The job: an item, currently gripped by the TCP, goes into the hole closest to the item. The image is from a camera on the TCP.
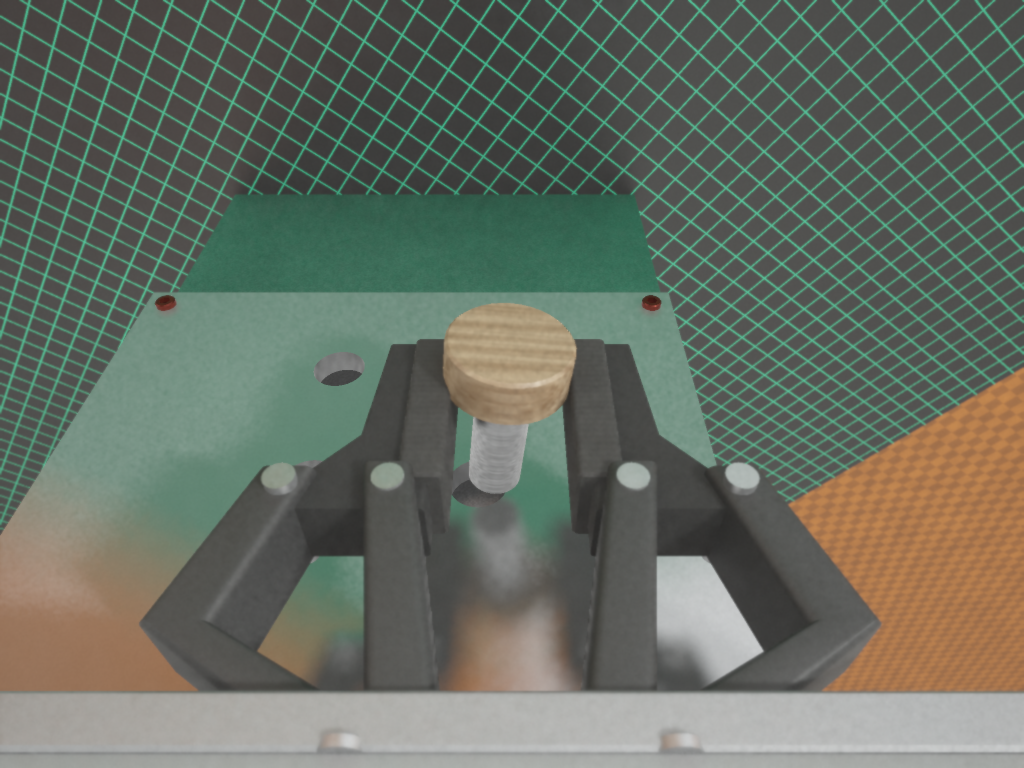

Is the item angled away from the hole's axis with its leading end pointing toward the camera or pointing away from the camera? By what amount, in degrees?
1° toward
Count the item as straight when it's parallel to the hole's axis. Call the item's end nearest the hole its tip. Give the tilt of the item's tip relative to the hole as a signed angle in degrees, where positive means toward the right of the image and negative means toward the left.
-6°
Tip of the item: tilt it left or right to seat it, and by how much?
Right by 6°
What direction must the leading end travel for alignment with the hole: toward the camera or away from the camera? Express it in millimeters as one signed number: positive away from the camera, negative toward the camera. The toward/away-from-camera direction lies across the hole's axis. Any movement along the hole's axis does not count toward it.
+3.3
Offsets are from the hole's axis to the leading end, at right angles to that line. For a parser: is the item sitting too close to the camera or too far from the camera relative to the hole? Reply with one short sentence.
It is too close to the camera.
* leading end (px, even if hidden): (494, 475)
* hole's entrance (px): (478, 483)
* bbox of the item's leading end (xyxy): [471, 457, 516, 493]
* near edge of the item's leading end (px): (495, 493)
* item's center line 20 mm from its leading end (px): (503, 400)
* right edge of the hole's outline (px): (507, 481)
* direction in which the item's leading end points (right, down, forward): [-0.10, 0.73, 0.68]
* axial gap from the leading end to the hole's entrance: 6.5 mm
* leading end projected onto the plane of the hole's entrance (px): (494, 495)
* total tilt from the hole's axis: 6°
